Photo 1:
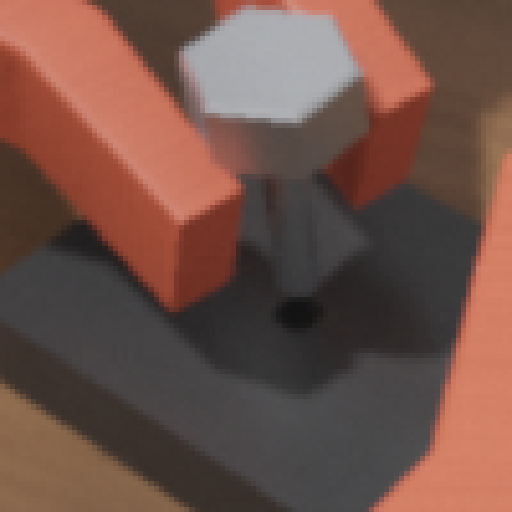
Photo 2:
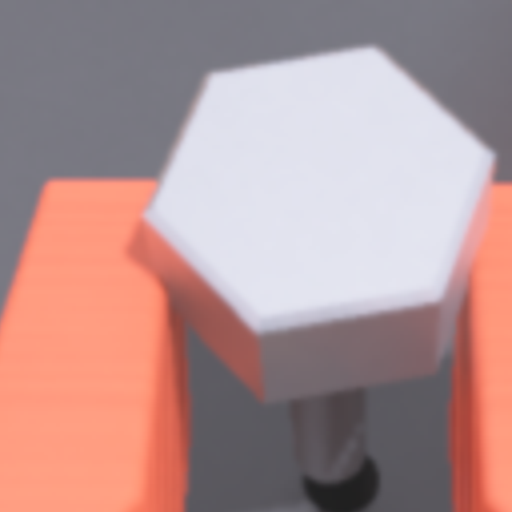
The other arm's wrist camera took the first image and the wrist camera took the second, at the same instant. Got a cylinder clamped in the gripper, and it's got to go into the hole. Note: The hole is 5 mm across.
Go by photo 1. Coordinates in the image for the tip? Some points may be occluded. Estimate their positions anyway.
(299, 283)
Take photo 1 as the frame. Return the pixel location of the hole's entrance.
(298, 313)
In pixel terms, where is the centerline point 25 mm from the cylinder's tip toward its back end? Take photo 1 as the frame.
(275, 98)
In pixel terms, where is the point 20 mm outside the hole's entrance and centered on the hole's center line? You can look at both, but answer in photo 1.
(275, 173)
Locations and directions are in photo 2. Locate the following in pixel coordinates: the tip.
(329, 452)
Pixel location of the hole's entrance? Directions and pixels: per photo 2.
(341, 480)
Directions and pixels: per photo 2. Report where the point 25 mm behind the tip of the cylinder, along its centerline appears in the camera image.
(321, 231)
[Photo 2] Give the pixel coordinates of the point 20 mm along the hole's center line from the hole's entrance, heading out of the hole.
(343, 323)
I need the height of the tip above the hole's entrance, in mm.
4.0 mm
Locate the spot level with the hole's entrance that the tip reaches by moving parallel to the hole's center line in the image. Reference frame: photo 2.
(329, 480)
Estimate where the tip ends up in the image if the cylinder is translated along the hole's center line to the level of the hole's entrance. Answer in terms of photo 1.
(303, 309)
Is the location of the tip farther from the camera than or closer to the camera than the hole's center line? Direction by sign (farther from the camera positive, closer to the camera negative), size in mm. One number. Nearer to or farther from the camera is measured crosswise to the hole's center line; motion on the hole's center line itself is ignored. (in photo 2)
0.0
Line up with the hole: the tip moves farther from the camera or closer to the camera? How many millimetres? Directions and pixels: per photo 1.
closer, 0.4 mm
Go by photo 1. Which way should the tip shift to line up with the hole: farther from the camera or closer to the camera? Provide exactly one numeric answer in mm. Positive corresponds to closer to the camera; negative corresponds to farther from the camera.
0.4
